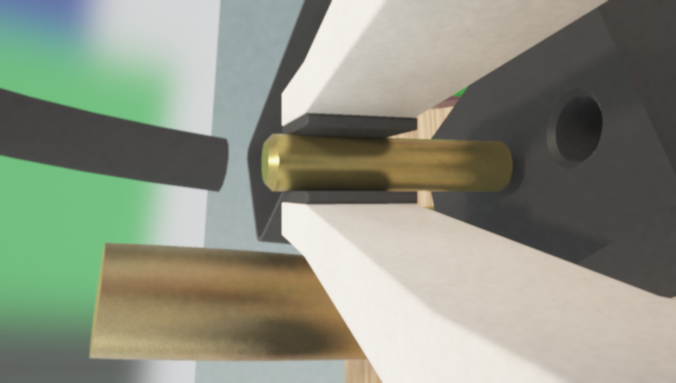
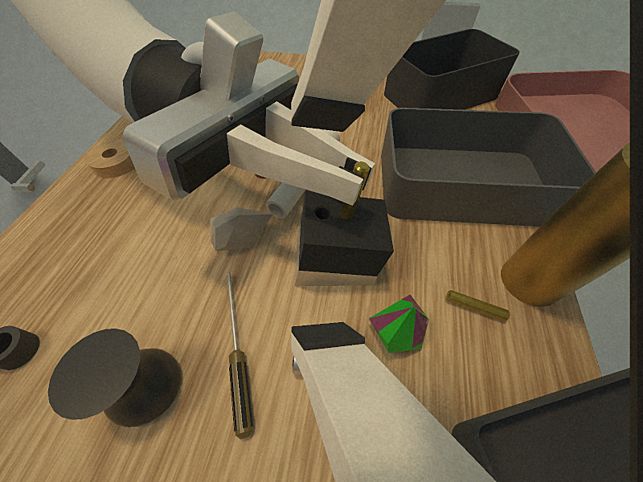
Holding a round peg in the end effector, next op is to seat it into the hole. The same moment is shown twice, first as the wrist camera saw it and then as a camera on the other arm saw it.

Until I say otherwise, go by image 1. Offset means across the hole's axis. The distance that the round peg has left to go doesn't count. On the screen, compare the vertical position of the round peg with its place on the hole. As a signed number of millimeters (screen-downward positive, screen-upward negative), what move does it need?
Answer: -7.8 mm
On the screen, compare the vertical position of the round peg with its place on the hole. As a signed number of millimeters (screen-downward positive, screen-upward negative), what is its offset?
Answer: +7.8 mm
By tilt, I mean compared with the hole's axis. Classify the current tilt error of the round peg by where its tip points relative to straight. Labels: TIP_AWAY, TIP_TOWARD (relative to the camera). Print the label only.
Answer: TIP_AWAY
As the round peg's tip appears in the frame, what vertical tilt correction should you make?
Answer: Tip tilted down
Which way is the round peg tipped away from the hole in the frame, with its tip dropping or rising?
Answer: rising
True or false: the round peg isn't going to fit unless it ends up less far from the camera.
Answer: True
